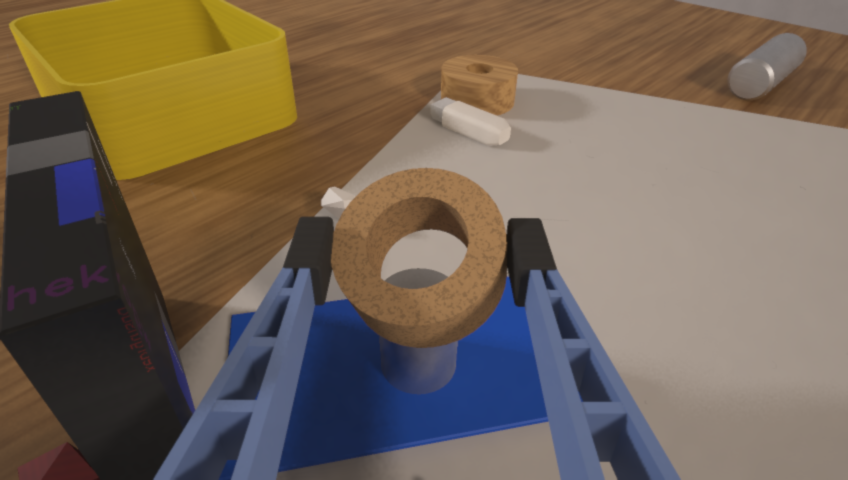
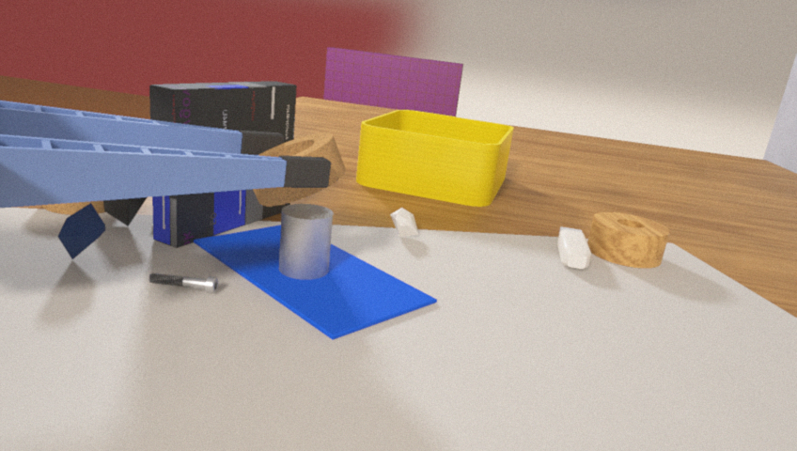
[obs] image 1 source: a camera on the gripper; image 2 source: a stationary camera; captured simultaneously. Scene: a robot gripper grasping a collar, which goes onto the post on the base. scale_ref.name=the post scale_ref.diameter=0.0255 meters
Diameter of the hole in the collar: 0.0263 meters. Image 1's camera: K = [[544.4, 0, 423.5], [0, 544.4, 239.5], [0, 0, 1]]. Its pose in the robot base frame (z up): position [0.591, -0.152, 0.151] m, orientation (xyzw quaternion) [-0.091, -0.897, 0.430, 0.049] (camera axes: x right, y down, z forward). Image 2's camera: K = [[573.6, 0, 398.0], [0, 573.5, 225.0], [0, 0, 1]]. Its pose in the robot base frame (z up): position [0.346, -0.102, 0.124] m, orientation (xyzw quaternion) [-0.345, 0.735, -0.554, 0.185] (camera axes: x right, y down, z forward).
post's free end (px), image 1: [418, 296]
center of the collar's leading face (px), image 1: [426, 270]
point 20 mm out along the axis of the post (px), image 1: [419, 245]
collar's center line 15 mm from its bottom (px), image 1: [418, 246]
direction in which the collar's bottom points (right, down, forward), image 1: [0.15, 0.47, 0.87]
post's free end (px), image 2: [307, 211]
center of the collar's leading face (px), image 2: [302, 185]
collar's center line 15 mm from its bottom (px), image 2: [290, 156]
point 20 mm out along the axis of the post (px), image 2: [310, 172]
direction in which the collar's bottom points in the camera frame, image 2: [0.31, 0.87, 0.38]
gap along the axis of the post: 14 mm
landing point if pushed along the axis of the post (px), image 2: [300, 213]
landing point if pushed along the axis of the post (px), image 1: [426, 306]
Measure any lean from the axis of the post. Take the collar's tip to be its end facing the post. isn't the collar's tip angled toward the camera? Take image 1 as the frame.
no
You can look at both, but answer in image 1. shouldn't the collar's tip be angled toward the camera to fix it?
yes
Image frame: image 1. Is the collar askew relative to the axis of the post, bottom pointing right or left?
right
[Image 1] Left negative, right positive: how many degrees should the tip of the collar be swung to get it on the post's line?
-8.8°
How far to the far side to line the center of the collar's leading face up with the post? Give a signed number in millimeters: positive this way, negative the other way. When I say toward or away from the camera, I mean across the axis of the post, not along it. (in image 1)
5
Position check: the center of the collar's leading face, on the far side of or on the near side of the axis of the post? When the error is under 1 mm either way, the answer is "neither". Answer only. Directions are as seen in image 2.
near side
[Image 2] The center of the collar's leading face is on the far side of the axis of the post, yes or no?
no
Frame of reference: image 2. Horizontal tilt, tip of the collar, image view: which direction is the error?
Right
